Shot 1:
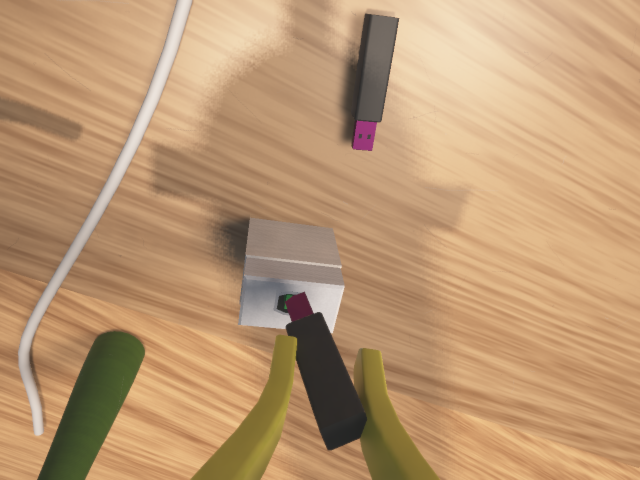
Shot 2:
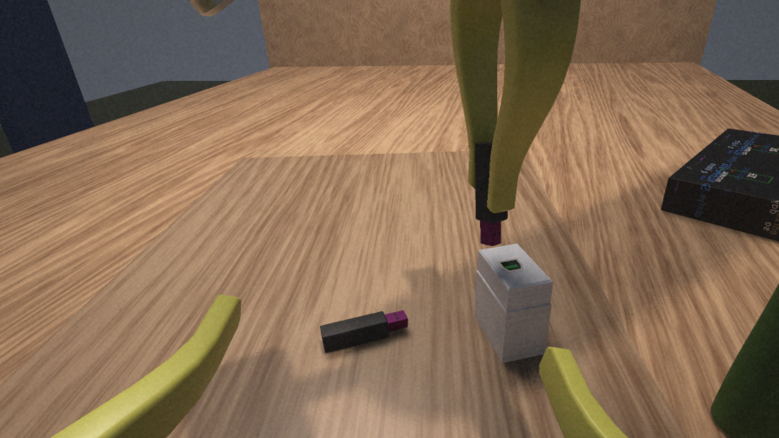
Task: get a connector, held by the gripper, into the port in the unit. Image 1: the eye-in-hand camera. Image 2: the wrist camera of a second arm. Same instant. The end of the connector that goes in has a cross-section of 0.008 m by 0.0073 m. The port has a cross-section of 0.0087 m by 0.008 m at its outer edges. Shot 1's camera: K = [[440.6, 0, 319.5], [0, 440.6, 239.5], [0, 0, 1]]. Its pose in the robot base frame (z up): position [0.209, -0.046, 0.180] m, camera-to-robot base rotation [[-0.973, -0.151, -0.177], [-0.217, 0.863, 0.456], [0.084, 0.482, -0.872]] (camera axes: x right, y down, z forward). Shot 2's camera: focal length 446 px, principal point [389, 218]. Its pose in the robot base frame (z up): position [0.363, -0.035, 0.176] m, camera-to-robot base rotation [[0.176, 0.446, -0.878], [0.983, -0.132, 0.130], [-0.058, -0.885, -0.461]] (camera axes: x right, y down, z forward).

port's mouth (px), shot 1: [288, 303]
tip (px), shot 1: [297, 303]
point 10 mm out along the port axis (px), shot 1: [289, 320]
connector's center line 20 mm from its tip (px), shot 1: [313, 347]
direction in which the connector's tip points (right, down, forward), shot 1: [-0.29, -0.53, 0.80]
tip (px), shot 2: [491, 243]
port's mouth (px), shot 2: [511, 265]
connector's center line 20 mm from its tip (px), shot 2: [491, 203]
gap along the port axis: 14.4 mm
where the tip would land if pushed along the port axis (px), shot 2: [490, 268]
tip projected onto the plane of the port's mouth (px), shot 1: [295, 279]
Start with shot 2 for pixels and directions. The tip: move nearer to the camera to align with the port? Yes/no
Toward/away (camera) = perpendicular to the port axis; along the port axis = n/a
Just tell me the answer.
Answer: no
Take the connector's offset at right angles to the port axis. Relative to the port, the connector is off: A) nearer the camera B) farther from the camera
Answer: A
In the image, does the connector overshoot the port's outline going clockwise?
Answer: No.
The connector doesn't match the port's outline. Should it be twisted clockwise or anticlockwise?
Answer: clockwise
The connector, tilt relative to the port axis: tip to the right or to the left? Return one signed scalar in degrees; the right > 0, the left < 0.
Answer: 3
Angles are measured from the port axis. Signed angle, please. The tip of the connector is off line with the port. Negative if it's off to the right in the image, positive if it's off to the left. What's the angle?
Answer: -3°
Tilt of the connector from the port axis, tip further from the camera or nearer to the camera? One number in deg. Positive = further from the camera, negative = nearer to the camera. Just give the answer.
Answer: -12
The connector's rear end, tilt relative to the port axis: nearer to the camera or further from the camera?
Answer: further
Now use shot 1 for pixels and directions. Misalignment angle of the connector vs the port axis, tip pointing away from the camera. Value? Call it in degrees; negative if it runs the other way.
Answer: -5
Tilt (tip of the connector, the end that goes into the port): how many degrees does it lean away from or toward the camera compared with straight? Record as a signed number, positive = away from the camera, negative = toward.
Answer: -5°
